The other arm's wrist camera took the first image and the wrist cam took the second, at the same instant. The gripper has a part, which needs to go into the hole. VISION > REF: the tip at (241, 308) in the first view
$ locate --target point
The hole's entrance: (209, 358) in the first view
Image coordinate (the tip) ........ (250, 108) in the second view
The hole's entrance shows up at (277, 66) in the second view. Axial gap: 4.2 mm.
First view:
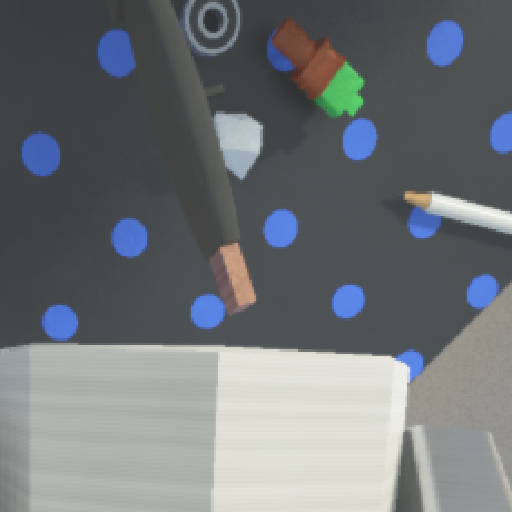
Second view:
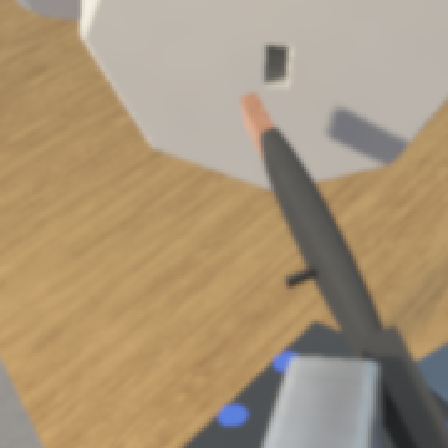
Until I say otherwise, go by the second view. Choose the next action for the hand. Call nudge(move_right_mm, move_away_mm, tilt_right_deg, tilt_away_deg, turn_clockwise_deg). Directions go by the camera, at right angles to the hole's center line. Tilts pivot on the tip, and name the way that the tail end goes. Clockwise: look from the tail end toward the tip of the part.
nudge(2.7, -0.6, -21, -5, 11)
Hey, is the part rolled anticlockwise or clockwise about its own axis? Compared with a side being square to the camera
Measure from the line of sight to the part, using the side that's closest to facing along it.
Clockwise
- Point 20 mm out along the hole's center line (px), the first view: (220, 97)
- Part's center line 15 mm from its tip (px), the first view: (182, 128)
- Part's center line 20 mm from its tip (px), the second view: (345, 294)
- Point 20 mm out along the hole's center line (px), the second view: (290, 249)
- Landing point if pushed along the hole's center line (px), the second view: (248, 72)
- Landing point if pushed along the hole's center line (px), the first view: (239, 359)
